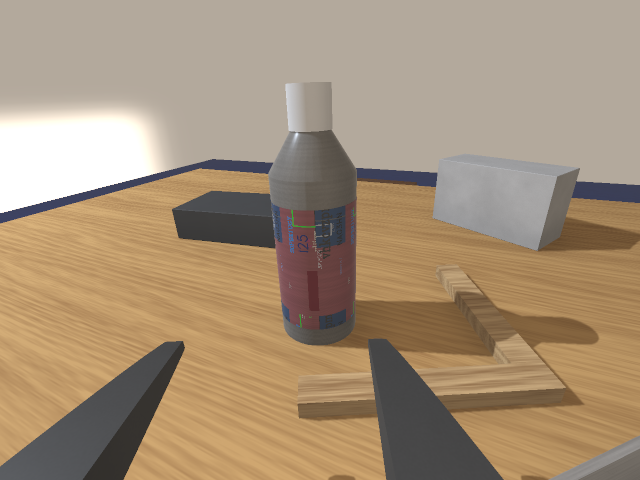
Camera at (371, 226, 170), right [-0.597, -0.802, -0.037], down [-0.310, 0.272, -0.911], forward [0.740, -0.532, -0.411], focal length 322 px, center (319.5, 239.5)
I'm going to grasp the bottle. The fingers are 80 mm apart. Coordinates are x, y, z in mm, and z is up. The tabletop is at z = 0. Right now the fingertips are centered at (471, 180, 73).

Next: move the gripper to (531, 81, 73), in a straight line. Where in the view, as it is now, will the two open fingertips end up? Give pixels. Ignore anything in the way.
(298, 240) and (408, 237)

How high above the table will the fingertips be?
73 mm

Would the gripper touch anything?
Yes

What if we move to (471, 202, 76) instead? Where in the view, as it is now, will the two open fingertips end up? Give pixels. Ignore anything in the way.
(124, 365) and (326, 363)

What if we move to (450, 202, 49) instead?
(152, 450) and (363, 450)

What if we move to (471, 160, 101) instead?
(218, 274) and (403, 271)

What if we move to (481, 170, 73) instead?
(199, 324) and (368, 321)

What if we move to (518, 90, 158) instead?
(288, 118) and (426, 113)

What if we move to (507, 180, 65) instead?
(168, 319) and (318, 317)

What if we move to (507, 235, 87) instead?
(12, 330) and (205, 327)
